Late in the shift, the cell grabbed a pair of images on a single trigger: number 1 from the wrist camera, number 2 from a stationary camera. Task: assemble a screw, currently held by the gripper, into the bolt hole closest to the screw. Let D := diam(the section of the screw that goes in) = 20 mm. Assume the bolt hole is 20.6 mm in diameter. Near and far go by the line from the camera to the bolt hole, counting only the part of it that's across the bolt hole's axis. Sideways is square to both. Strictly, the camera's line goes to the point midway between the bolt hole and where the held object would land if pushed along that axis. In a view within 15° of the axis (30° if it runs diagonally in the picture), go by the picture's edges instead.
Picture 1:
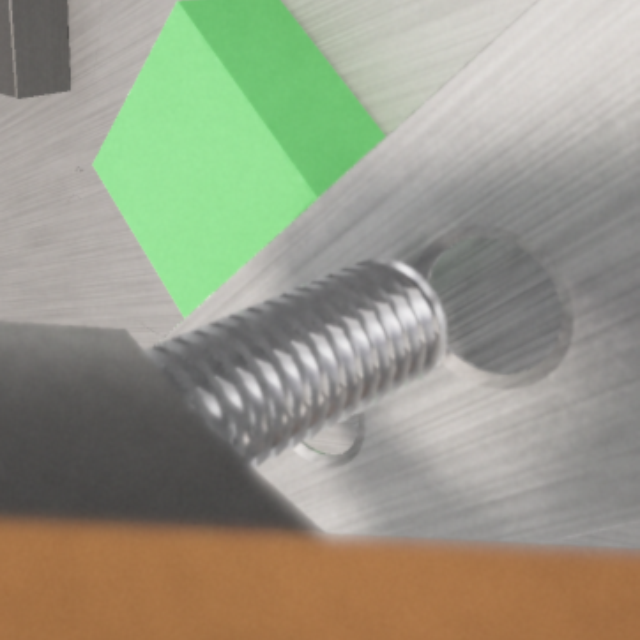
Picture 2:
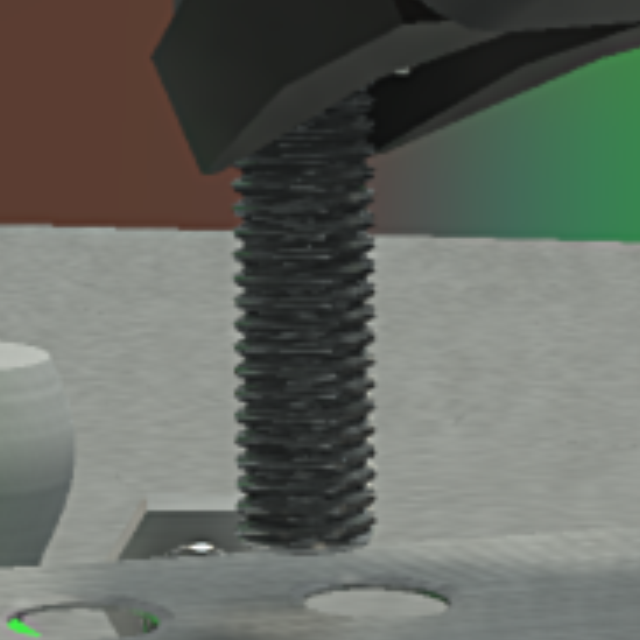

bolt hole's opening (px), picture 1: [484, 308]
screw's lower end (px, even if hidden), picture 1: [392, 318]
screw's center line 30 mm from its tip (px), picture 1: [245, 386]
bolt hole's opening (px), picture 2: [375, 595]
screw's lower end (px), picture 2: [306, 538]
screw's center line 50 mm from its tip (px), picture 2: [303, 180]
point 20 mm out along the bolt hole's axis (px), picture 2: [379, 454]
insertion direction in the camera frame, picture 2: [-0.02, 0.98, 0.17]
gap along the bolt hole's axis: 8 mm
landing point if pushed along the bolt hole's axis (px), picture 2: [305, 591]
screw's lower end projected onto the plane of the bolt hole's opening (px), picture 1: [424, 305]

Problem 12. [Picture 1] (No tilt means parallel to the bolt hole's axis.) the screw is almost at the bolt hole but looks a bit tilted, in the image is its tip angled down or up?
its tip is angled up.

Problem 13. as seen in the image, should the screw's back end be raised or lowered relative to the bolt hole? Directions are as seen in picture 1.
it should be raised.

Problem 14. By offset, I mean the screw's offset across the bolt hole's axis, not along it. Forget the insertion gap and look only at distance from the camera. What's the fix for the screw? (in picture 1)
Move it toward the camera.

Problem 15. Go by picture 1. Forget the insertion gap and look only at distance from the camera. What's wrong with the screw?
Too far from the camera.

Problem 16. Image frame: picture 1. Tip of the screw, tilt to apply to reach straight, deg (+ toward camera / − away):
-2°

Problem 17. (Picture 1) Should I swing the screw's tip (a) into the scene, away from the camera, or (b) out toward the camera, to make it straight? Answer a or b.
a

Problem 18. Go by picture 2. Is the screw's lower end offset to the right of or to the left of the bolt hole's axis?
left
